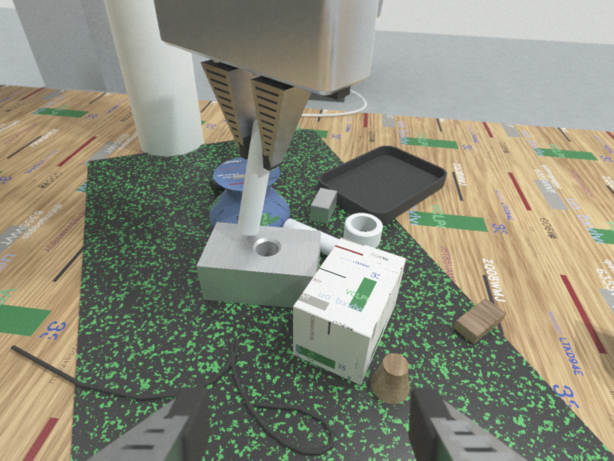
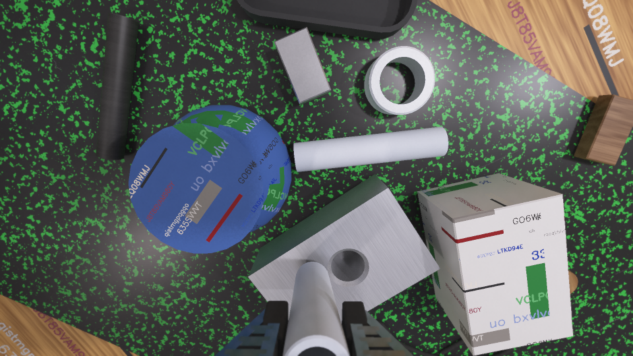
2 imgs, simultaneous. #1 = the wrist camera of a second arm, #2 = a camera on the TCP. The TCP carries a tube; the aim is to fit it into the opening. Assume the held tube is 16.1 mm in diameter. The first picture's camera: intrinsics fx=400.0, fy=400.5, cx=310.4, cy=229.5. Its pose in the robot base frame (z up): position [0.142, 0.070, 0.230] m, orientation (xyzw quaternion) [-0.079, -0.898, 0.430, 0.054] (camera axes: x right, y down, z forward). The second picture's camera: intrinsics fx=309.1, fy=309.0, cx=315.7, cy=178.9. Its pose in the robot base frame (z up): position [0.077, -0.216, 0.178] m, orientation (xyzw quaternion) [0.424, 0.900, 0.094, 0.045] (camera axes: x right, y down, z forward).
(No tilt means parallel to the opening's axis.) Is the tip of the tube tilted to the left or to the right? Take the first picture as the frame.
The tip is tilted to the left.
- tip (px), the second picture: (312, 278)
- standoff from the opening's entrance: 7.4 mm
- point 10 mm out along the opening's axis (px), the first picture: (266, 236)
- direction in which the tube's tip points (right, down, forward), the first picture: [-0.22, 0.87, 0.45]
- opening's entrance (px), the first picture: (267, 246)
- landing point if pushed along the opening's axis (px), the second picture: (312, 271)
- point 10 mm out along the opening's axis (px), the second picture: (350, 278)
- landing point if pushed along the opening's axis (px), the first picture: (248, 237)
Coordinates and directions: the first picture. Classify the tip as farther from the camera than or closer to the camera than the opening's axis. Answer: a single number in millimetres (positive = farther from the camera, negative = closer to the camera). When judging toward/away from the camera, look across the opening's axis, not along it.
12.3
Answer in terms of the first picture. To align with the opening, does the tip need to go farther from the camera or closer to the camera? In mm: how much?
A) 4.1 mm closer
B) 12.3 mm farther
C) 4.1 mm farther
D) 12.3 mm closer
D
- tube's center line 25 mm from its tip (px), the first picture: (252, 200)
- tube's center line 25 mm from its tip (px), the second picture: (313, 294)
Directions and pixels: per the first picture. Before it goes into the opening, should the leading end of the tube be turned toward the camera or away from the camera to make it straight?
away
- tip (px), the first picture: (247, 230)
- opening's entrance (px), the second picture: (348, 267)
